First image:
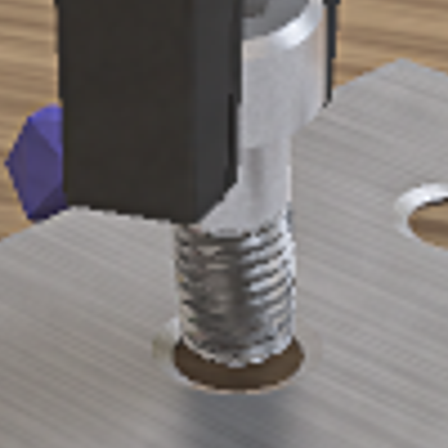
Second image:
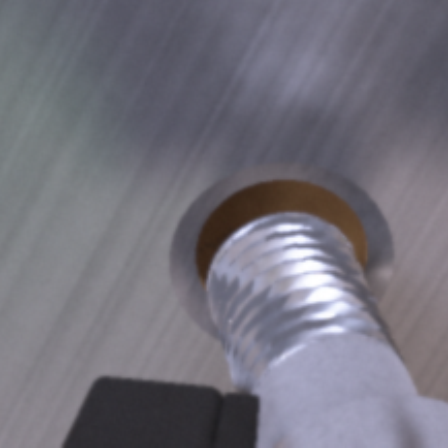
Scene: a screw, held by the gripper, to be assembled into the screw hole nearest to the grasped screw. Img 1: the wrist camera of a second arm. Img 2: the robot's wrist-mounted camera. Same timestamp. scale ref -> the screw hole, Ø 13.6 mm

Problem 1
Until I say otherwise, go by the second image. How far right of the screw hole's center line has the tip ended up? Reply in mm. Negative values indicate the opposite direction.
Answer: -0.2
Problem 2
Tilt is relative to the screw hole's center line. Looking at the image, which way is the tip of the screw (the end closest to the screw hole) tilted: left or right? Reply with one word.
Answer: left
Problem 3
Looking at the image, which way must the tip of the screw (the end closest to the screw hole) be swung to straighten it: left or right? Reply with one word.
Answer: right
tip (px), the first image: (238, 329)
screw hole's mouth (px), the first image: (238, 347)
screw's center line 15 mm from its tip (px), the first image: (231, 210)
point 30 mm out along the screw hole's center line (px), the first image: (237, 74)
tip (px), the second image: (281, 275)
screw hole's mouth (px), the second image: (282, 260)
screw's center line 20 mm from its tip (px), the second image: (341, 435)
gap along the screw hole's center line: 2.1 mm
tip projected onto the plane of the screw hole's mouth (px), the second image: (280, 261)
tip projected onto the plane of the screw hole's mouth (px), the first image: (238, 346)
